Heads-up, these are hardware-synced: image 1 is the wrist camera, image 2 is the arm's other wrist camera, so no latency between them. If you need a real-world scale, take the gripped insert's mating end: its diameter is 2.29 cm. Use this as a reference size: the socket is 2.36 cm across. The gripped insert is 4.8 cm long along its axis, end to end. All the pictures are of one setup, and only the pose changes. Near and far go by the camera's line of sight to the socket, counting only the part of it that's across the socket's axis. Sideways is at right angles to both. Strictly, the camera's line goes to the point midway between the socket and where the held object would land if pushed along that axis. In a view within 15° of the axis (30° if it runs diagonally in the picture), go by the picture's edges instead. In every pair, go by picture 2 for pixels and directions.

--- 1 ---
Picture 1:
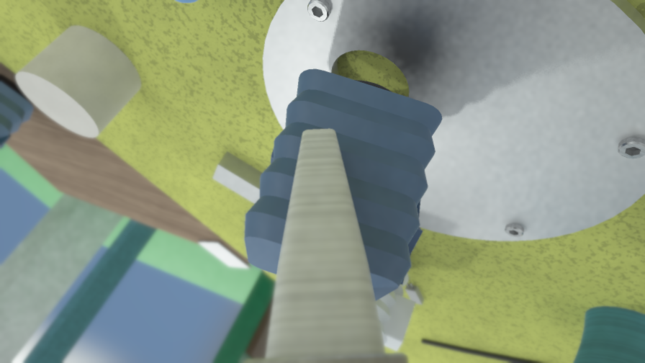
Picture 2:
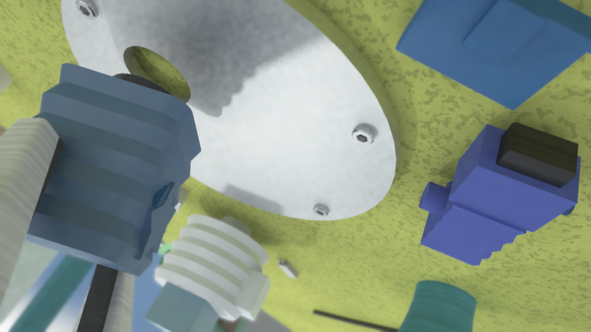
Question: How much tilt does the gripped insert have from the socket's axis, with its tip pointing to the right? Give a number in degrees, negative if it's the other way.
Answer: -10.2
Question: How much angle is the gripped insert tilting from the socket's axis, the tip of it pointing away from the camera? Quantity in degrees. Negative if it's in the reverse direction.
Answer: -0.9
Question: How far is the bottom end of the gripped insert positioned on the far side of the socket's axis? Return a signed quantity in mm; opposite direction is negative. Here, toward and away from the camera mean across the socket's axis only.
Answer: -1.4
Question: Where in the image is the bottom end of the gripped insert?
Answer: (147, 97)
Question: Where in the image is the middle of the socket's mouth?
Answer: (157, 77)
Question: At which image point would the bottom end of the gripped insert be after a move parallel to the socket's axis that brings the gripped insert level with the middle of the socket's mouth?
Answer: (162, 79)
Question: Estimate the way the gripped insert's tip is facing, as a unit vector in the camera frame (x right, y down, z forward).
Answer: [0.28, -0.87, 0.40]
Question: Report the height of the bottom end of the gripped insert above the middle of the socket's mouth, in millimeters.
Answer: 8.2 mm

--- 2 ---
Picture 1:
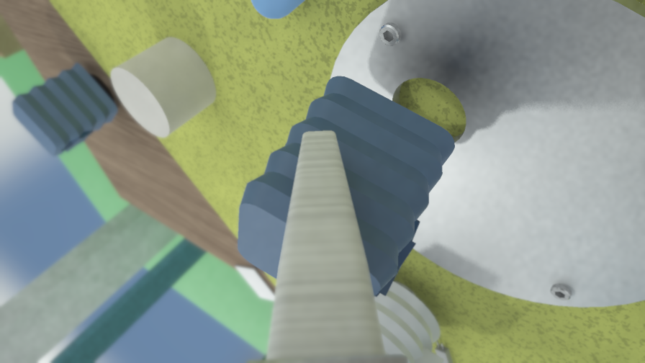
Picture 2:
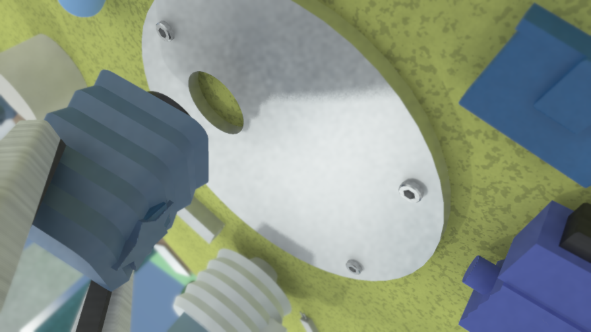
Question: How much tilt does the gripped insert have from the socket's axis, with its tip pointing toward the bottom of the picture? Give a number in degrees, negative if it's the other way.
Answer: -7.5
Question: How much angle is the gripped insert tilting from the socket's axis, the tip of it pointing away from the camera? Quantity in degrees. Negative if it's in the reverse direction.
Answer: 3.0
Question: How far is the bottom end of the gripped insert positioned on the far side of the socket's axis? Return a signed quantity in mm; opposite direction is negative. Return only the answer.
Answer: 5.4
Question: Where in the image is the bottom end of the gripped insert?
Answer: (170, 119)
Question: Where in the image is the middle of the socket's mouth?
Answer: (215, 104)
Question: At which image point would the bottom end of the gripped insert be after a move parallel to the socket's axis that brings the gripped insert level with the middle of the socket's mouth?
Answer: (199, 97)
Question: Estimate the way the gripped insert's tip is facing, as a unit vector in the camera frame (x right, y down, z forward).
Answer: [0.47, -0.71, 0.53]
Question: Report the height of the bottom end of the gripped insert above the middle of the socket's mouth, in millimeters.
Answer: 12.8 mm

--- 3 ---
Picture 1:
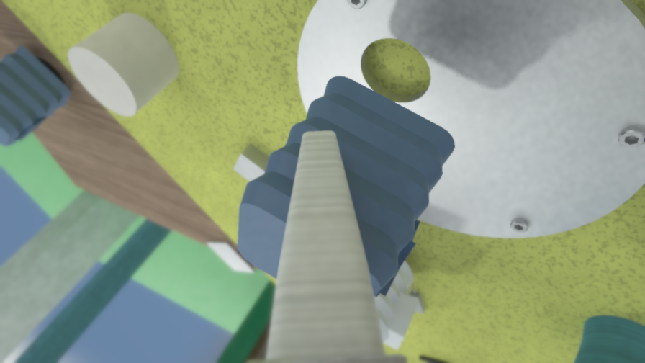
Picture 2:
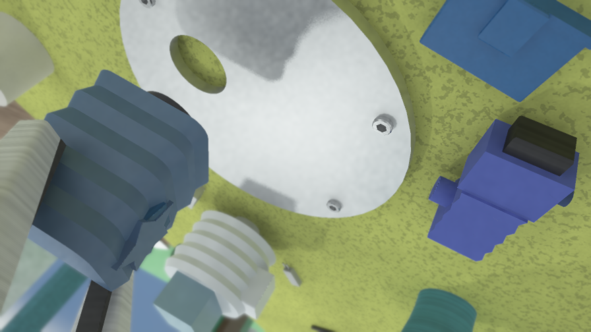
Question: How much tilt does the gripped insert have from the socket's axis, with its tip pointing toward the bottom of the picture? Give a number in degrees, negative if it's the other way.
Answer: -0.5
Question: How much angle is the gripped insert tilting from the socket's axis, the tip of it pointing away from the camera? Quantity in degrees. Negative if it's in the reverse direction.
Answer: -0.7
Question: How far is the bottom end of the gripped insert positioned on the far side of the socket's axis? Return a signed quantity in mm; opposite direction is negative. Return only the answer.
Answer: -3.2
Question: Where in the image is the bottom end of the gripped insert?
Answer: (170, 119)
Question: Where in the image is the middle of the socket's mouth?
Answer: (197, 66)
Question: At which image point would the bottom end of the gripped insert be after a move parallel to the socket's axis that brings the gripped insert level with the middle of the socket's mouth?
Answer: (214, 75)
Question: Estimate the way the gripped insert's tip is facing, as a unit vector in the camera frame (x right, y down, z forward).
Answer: [0.47, -0.71, 0.53]
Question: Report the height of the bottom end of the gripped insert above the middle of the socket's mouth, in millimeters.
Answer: 23.6 mm
